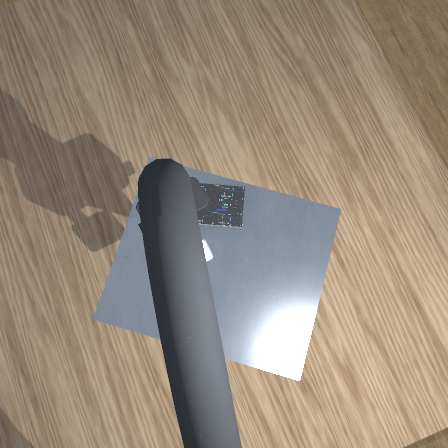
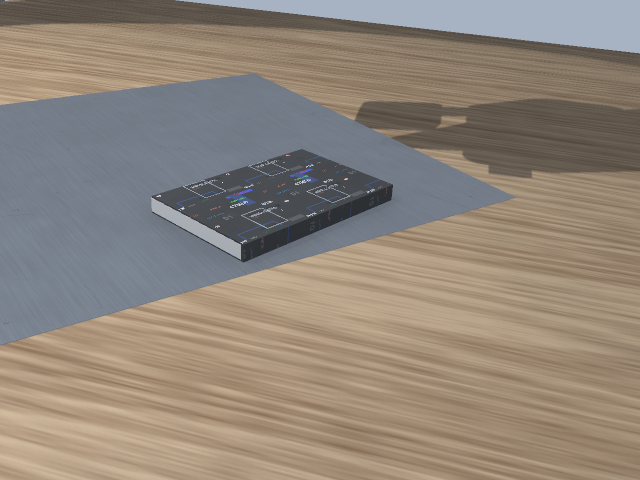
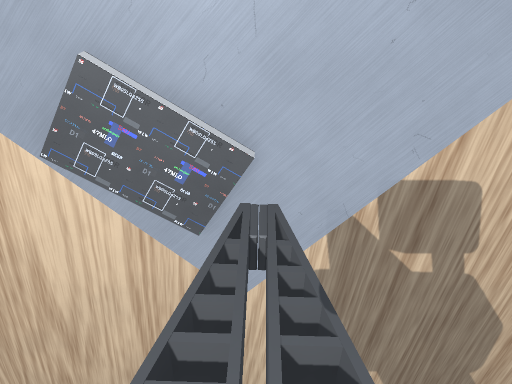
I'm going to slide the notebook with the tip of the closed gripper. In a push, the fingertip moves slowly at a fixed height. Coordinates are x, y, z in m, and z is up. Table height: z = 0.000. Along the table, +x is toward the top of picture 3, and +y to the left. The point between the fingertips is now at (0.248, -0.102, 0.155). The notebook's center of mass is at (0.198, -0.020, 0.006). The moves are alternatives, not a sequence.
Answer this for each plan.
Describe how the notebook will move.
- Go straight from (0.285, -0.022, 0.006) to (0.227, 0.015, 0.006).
It slides, and turns counterclockwise by about 25° (seen from above).
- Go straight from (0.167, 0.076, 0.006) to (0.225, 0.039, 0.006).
It slides, and turns clockwise by about 20° (seen from above).
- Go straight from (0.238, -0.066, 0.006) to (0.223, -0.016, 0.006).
It slides, and turns counterclockwise by about 20° (seen from above).
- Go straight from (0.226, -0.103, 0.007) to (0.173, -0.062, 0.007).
It slides, and turns clockwise by about 25° (seen from above).
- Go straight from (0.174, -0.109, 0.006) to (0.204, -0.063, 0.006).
It slides, and turns counterclockwise by about 15° (seen from above).
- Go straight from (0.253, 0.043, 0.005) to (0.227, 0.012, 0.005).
It slides along with almost no turn.
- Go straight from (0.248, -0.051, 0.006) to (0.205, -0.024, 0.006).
It slides along with almost no turn.
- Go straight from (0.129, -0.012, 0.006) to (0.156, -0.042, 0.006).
It slides, and turns counterclockwise by about 15° (seen from above).
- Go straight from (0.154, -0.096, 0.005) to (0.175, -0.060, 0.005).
It slides along with almost no turn.
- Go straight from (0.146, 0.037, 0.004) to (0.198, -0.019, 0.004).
It slides along with almost no turn.
